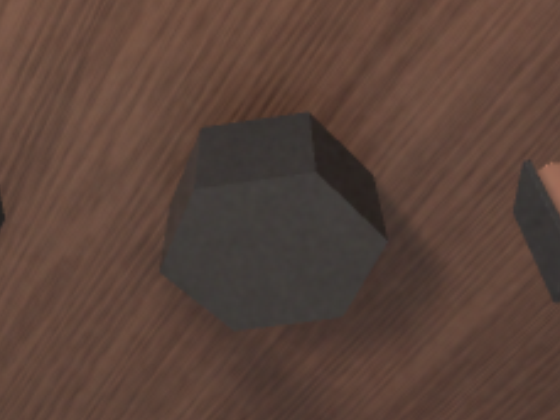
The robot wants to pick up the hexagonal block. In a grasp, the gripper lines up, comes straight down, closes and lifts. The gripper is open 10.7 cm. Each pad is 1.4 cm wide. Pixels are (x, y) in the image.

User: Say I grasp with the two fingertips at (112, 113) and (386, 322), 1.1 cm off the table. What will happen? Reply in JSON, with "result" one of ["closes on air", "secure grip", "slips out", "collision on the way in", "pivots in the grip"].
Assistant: {"result": "secure grip"}
